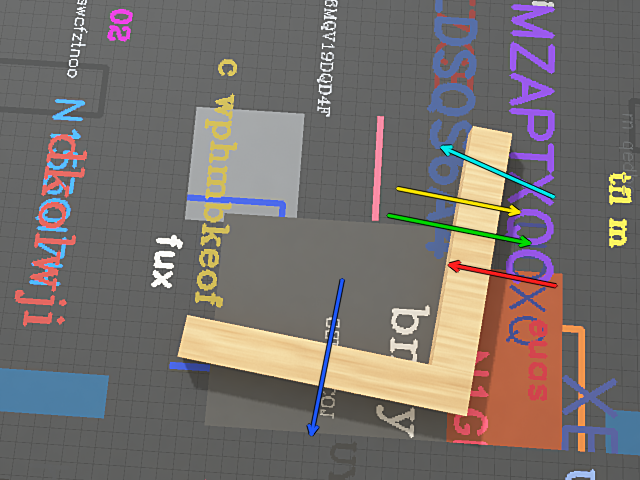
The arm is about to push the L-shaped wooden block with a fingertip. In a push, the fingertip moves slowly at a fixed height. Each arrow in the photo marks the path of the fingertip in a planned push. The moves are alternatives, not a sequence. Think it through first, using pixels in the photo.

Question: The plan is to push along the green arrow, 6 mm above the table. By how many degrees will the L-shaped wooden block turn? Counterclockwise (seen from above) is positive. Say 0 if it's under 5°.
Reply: Center of mass: (394, 309)
Path: (388, 215) to (528, 243)
Looking along the push, its line passes 51 mm left of the center of mass.
Pushing on the left turns it clockwise.
Answer: -23

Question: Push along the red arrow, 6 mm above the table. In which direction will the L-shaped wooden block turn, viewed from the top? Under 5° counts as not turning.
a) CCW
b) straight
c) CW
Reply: Center of mass: (394, 309)
Path: (555, 285) to (450, 264)
Looking along the push, its line passes 30 mm right of the center of mass.
Pushing on the right turns it counterclockwise.
Answer: a

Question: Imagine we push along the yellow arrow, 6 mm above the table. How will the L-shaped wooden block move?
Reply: Center of mass: (394, 309)
Path: (397, 188) to (518, 212)
Looking along the push, its line passes 67 mm left of the center of mass.
Pushing on the left turns it clockwise.
Answer: It slides, and turns clockwise by about 20° (seen from above).
